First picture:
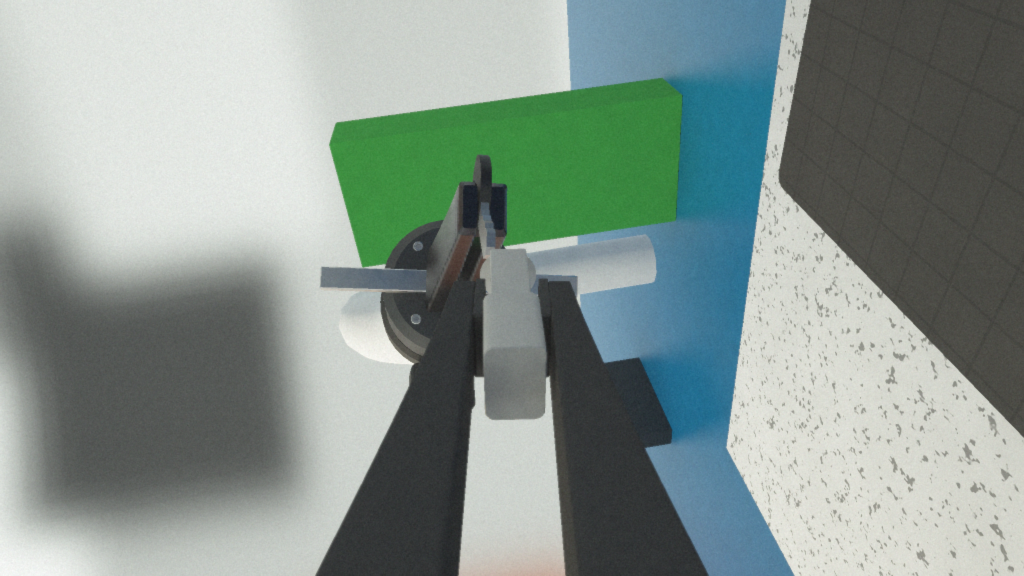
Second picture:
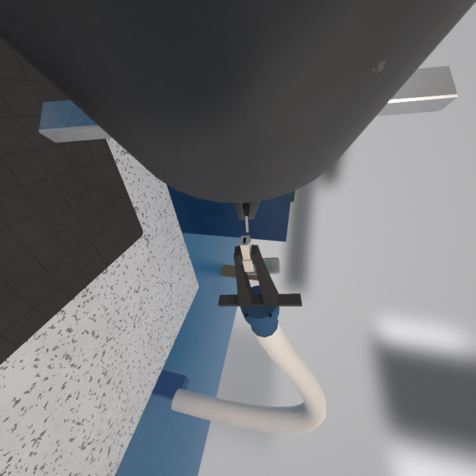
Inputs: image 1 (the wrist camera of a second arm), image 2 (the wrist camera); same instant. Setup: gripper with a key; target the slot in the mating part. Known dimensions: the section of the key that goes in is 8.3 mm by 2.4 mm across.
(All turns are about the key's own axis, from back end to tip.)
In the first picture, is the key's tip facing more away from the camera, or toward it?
Toward
